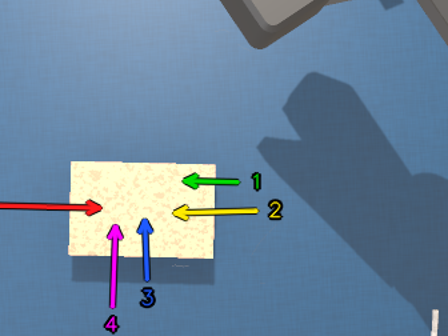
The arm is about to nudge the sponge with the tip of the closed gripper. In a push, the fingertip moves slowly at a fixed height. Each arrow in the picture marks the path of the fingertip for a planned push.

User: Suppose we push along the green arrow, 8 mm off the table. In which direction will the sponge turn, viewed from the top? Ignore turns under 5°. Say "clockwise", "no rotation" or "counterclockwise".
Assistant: counterclockwise
